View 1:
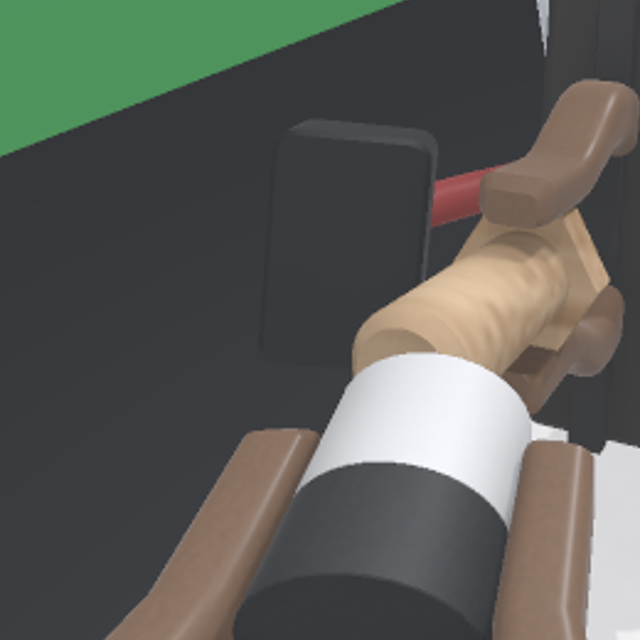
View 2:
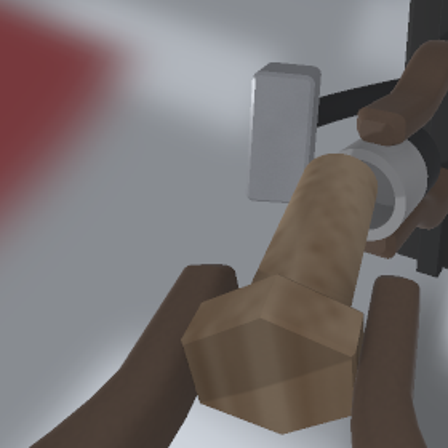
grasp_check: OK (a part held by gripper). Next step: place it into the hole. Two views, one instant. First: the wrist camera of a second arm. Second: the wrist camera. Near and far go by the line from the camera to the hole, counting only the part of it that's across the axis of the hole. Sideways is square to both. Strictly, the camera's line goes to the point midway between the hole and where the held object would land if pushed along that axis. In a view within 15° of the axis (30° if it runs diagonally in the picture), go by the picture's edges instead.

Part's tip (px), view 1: (401, 379)
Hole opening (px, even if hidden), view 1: (436, 425)
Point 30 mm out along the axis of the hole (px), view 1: (487, 266)
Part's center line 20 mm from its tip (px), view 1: (478, 315)
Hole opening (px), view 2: (361, 195)
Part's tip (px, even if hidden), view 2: (342, 178)
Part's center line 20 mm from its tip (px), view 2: (317, 249)
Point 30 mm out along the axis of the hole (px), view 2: (276, 269)
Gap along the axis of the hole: 3.9 mm
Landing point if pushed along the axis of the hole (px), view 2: (350, 172)
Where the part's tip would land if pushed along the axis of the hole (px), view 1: (391, 404)
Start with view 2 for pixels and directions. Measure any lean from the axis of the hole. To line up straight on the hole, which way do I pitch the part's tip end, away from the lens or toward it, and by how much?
Toward the lens, 2°
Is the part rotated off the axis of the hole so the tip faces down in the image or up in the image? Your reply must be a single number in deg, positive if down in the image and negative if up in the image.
-23
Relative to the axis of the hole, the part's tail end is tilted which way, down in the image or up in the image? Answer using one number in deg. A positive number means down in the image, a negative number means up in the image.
23
